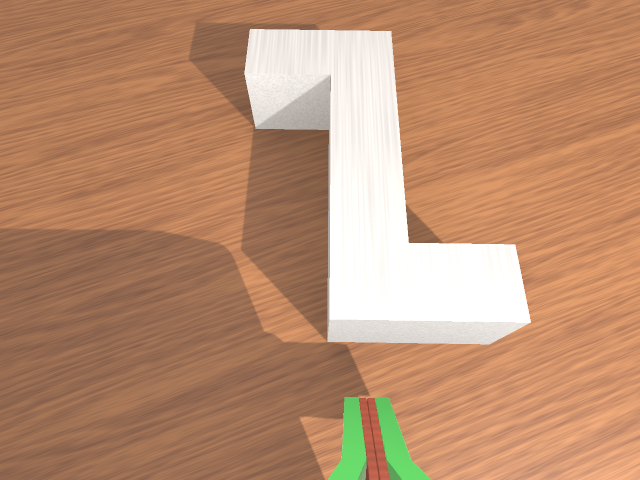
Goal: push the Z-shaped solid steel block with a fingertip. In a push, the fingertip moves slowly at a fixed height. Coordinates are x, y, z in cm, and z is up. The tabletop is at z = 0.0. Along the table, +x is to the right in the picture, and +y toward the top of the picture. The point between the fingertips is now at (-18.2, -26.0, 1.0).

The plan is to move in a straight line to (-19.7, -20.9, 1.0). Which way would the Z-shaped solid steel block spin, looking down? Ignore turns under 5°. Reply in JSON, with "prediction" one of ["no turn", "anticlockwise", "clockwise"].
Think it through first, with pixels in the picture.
The push goes from (365, 416) to (317, 264).
In the picture, it goes mostly up.
The center of mass is at (361, 175). Projected to the push's height, it's at (359, 184).
The push's line passes left of the center of mass.
Pushing up, left of the center of mass, turns it clockwise.
Answer: {"prediction": "clockwise"}

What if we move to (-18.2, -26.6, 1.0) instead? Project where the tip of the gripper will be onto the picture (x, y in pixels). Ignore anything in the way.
(365, 437)
